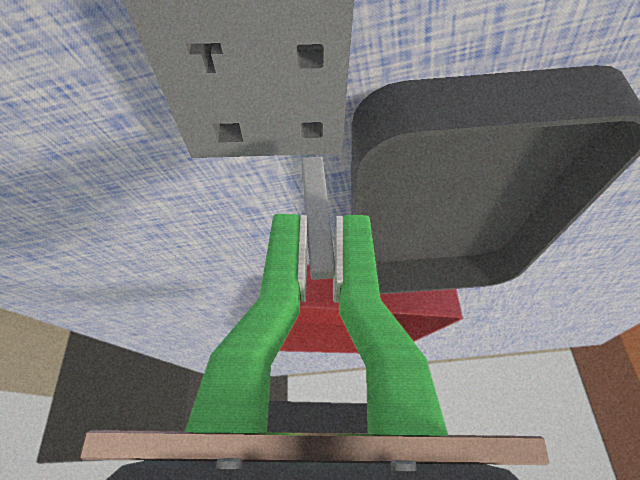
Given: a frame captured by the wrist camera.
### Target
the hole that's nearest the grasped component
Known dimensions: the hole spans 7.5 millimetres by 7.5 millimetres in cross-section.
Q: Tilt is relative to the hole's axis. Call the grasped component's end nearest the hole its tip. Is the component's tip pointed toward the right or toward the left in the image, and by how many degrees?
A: Toward the left, 2.6°
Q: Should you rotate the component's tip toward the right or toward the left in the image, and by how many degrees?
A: Toward the right, 2.6°
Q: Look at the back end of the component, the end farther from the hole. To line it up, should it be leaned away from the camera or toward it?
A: Toward it
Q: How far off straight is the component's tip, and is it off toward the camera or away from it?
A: 5.1°, toward the camera
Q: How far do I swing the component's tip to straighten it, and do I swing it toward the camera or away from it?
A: 5.1°, away from the camera
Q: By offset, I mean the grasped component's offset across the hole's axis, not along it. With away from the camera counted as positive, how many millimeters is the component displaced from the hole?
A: 1.0 mm
